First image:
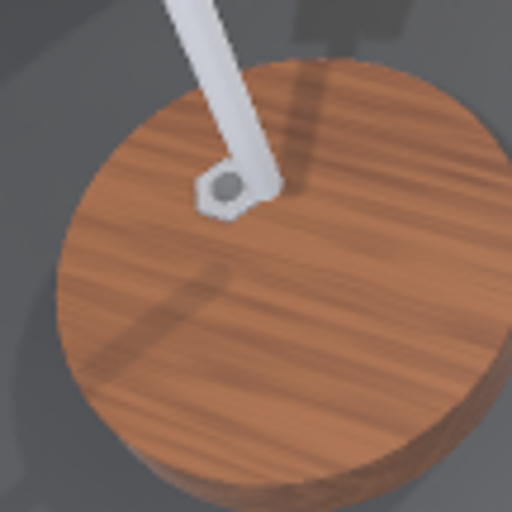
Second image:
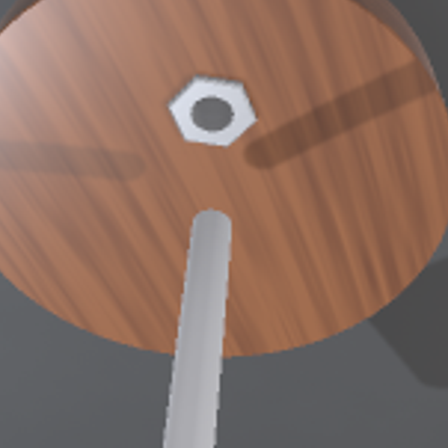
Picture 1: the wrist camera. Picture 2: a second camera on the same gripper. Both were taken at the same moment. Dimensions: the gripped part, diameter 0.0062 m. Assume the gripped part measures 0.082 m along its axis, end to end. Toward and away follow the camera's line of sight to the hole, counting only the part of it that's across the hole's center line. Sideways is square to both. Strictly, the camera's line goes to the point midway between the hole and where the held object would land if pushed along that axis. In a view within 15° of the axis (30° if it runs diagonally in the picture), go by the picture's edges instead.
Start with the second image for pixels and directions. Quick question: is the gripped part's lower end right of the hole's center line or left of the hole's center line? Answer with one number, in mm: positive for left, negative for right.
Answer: -2

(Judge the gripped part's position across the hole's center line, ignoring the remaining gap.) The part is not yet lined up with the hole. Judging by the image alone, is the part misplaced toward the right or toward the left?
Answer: Toward the right

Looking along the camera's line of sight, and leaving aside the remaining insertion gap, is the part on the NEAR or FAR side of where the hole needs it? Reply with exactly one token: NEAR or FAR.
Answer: FAR

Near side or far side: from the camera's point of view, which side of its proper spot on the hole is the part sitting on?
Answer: Far side

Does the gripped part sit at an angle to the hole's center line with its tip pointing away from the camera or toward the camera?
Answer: Away

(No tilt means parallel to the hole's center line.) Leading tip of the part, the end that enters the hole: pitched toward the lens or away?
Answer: Away
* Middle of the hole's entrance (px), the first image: (227, 187)
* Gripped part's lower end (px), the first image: (264, 186)
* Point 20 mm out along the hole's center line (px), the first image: (200, 122)
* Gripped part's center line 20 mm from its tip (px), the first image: (235, 115)
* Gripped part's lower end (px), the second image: (212, 225)
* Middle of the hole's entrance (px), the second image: (212, 114)
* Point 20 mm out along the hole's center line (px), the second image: (205, 184)
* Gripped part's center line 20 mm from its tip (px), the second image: (203, 308)
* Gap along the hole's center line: 12 mm
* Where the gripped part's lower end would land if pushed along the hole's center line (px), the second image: (215, 182)
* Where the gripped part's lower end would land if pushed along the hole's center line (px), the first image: (279, 223)

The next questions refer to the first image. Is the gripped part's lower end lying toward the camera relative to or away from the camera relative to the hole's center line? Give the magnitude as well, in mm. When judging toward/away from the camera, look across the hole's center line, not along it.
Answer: 12 mm toward

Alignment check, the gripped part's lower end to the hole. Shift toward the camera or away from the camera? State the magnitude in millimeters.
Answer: 12 mm away
